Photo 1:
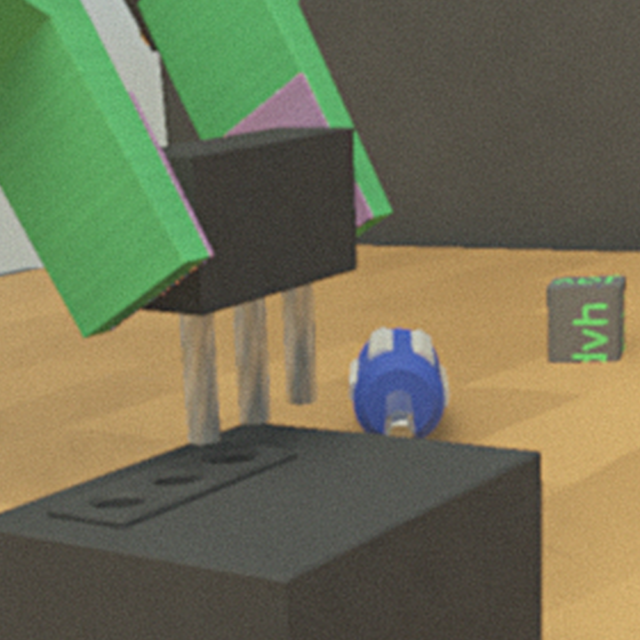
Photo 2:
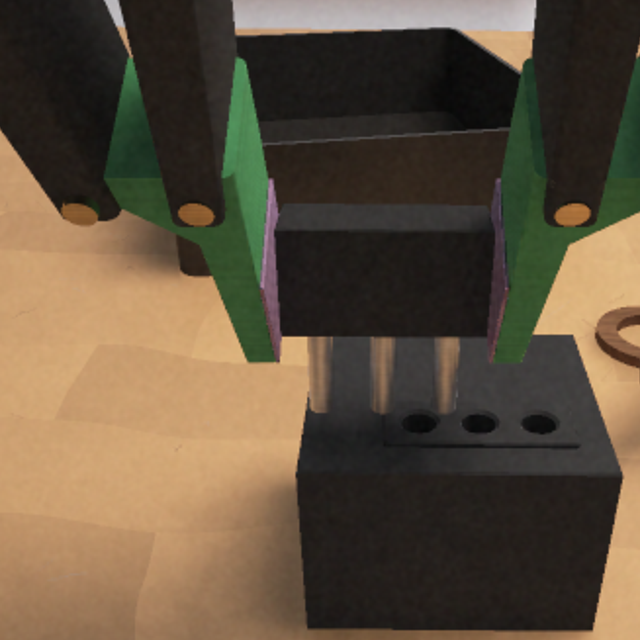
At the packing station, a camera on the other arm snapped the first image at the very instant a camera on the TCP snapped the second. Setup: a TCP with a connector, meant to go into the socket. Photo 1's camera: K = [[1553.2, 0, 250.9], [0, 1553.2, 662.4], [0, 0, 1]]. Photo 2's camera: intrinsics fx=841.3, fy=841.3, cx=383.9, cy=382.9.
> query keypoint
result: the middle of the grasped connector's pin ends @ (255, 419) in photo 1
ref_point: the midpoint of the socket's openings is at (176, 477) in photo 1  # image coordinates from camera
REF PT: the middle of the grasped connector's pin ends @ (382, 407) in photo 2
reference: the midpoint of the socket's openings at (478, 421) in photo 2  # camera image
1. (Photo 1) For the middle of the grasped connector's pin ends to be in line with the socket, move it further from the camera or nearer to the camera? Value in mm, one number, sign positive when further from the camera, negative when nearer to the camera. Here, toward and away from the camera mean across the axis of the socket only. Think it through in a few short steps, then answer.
Photo 1: bottom at (255, 419), socket at (176, 477)
Photo 2: bottom at (382, 407), socket at (478, 421)
Let g be the gap along the axis, d the offset away from photo 1's camera, and s the offset to the right in photo 1
s ≈ 11.9 mm
In photo 1 it looks 7.3 mm out along the axis: 0.97 g + 0.25 d - 0.01 s = 7.3
In photo 2 it looks -19.0 mm across the axis (right is positive): -0.68 d - 0.73 s = -19.0
Solving: g = 3.7 mm, d = 15.2 mm
So: -15.2

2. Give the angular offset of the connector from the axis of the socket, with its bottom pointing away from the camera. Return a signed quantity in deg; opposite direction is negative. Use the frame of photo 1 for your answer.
+2

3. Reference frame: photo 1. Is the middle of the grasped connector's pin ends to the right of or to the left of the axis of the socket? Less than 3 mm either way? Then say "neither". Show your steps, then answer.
Bottom at (255, 419), socket at (176, 477)
Gap along the axis ≈ 3.7 mm
Pushed straight in, it lands at (257, 444)
Its miss has a component of 82.7 px to the right
Scale that way ≈ 6.96 px/mm
Offset = 82.7 / 6.96 = 11.9 mm
So: Right

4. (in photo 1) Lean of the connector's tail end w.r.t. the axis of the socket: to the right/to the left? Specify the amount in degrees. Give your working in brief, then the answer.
Bottom at (255, 419)
30 mm back along its center line: (243, 209)
If it were straight, that would be at (239, 209)
The difference has a component of 3.9 px to the right
At about 7.14 px/mm, that's 3.9 / 7.14 = 0.5 mm
Its tail end leans asin(0.5 / 30) = 1° that way, so its bottom points to the left
So: Right, 1°
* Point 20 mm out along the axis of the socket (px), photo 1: (163, 332)
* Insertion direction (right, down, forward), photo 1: [0.07, 0.93, 0.37]
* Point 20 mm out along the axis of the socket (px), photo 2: (485, 334)
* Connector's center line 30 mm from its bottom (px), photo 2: (384, 266)
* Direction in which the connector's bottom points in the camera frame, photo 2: [-0.01, 0.86, 0.52]
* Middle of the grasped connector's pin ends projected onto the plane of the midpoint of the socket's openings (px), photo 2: (382, 422)
